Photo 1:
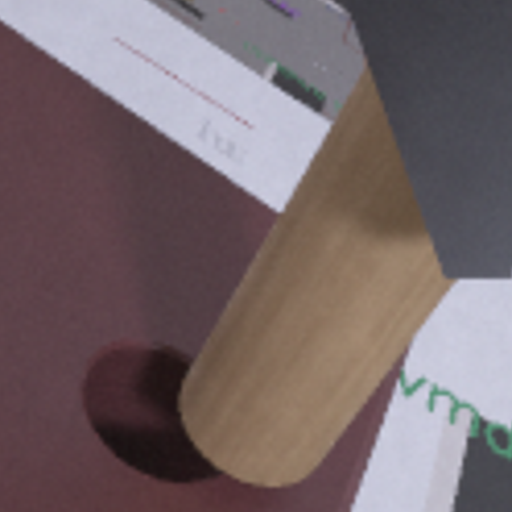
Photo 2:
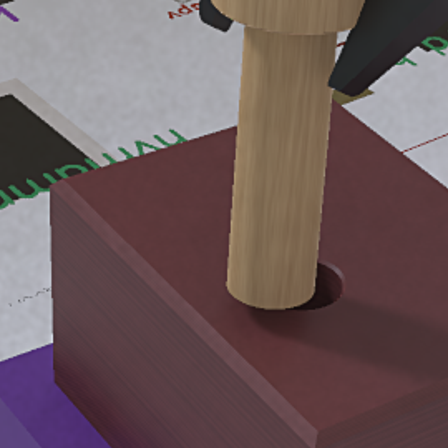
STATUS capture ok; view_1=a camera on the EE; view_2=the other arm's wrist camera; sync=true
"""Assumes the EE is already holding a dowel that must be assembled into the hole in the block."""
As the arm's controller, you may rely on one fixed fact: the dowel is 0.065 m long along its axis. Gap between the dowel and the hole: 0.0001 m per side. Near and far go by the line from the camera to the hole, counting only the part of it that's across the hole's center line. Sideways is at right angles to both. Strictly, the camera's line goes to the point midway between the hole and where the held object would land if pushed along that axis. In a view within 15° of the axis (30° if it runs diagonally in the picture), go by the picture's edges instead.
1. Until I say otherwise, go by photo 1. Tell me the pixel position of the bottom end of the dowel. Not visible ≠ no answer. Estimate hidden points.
(254,418)
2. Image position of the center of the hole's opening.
(162,410)
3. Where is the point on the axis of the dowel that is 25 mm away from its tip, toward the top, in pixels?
(369,244)
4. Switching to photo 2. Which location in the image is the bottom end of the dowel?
(270,286)
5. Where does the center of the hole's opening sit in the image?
(299,282)
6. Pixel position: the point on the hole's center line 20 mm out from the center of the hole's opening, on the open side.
(305,176)
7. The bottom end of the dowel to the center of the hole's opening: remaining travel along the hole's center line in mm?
3 mm
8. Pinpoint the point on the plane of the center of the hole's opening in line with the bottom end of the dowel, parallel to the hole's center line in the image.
(269,302)
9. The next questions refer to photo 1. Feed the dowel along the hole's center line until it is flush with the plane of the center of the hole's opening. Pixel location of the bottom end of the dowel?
(239,437)
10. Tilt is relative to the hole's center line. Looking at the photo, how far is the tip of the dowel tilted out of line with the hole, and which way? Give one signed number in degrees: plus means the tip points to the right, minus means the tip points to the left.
4°
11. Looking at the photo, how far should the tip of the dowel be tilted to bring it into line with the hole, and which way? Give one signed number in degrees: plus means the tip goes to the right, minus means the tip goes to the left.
-4°
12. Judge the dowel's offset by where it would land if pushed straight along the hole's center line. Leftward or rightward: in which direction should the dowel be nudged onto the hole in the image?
Leftward
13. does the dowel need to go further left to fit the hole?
yes
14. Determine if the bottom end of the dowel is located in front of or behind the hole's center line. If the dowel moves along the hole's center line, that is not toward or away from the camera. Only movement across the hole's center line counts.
behind
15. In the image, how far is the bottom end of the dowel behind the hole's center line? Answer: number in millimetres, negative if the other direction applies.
3
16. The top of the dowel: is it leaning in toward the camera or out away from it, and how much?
In toward the camera, 4 degrees
